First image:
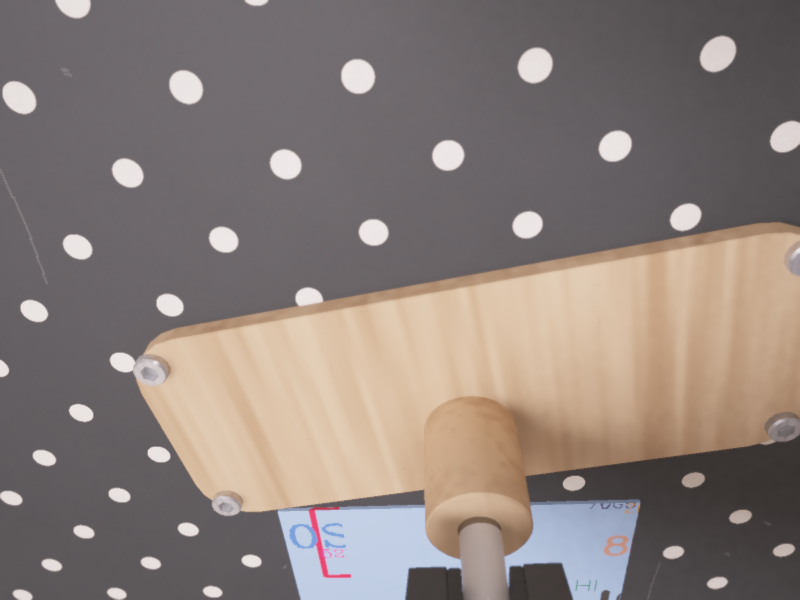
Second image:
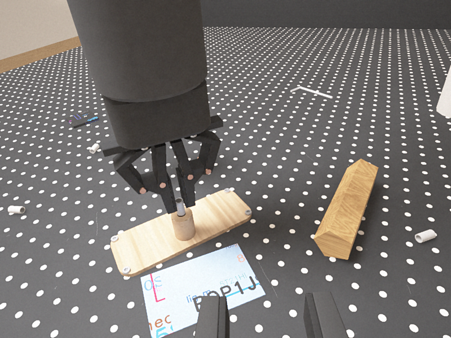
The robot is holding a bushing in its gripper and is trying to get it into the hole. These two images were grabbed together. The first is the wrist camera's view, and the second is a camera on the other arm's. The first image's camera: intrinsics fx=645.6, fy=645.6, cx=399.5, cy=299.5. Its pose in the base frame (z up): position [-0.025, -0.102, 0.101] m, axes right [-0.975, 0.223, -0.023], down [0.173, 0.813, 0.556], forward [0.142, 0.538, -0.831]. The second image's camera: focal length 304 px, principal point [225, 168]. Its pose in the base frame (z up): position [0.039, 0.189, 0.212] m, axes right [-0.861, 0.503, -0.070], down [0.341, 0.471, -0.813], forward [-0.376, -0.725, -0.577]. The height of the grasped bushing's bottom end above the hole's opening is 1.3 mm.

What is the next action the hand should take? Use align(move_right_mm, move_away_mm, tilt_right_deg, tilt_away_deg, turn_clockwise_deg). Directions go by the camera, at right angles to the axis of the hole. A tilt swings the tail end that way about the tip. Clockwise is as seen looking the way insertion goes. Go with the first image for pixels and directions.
align(-0.1, 0.0, 0, 0, 0)
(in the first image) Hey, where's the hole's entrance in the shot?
[479, 530]
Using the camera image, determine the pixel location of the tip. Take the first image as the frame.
[480, 536]
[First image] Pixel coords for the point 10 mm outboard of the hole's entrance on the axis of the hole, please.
[484, 582]
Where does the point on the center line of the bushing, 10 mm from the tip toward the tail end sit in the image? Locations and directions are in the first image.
[485, 589]
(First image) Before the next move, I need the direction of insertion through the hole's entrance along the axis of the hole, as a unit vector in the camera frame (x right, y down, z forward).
[0.02, -0.56, 0.83]
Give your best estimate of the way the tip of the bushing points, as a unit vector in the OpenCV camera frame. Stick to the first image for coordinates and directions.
[0.02, -0.56, 0.83]
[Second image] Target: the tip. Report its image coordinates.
[181, 212]
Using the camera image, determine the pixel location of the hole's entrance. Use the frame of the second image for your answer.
[181, 213]
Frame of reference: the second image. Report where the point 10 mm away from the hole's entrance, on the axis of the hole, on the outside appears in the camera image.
[179, 205]
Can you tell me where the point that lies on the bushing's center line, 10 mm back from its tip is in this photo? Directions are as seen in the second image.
[179, 204]
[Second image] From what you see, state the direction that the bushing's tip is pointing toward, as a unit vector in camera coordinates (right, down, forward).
[0.07, 0.81, 0.58]
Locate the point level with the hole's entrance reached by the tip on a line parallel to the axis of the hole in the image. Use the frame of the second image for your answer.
[181, 213]
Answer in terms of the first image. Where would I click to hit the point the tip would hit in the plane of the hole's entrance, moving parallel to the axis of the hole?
[479, 530]
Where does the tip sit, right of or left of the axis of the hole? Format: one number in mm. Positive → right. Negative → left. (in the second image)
+0.1
